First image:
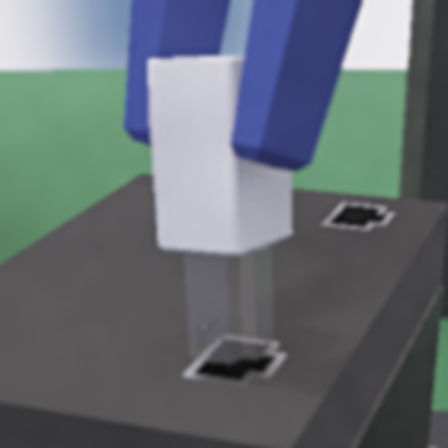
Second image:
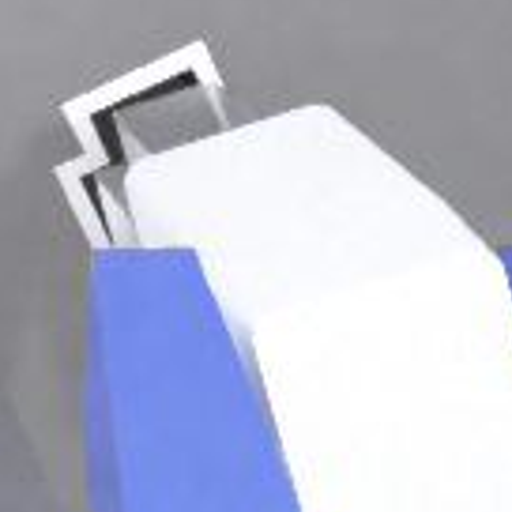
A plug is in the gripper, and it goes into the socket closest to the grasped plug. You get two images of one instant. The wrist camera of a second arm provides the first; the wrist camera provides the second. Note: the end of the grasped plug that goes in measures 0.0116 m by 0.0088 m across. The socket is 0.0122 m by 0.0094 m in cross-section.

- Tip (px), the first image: (231, 351)
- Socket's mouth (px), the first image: (232, 359)
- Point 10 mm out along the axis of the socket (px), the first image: (230, 292)
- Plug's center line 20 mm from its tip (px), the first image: (225, 205)
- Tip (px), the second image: (188, 182)
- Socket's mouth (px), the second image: (183, 179)
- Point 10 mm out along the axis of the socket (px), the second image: (209, 214)
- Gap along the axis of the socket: 1 mm
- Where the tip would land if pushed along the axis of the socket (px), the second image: (185, 178)
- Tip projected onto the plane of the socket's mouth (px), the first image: (231, 359)

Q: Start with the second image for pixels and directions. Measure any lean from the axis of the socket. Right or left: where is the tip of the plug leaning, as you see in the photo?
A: left

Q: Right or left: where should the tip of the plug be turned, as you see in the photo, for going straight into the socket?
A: right

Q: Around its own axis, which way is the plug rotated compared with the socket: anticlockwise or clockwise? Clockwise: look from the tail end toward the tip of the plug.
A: Clockwise

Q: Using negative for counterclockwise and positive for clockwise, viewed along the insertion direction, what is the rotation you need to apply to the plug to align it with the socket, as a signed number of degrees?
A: -9°

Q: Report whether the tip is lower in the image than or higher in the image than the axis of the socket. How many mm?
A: 0 mm

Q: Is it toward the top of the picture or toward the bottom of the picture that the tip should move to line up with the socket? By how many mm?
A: 0 mm

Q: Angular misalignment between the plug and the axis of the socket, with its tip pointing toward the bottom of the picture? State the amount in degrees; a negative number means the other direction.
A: -6

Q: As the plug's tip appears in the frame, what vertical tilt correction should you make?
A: Tip tilted down

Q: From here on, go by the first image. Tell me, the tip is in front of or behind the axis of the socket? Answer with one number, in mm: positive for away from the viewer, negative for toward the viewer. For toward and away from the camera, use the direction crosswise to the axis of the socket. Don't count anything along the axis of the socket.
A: 0
